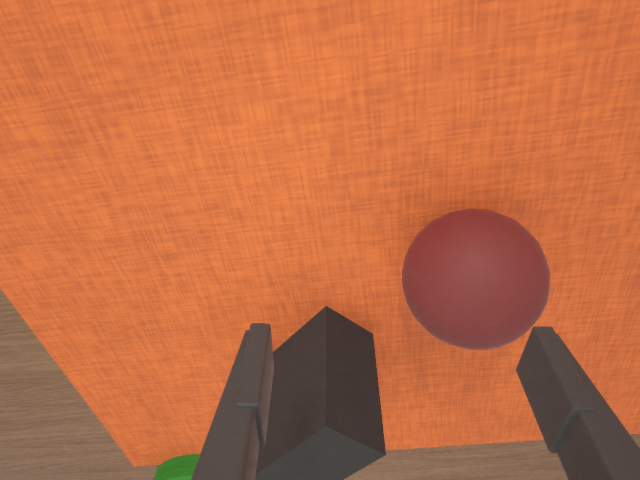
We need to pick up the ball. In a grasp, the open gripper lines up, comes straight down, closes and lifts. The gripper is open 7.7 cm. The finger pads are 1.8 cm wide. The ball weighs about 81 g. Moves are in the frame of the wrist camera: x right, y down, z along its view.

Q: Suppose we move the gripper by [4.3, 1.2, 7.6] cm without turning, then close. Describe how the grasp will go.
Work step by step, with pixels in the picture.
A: Open fingertips: [380, 334] and [543, 336]
Their height above the table: 4.2 cm
Way in: clear.
The fingers overlap it by 1.6 cm from their tips.
They meet a corner or a slope.
That's too steep for friction to hold.
Answer: It slips out of the fingers as they lift.
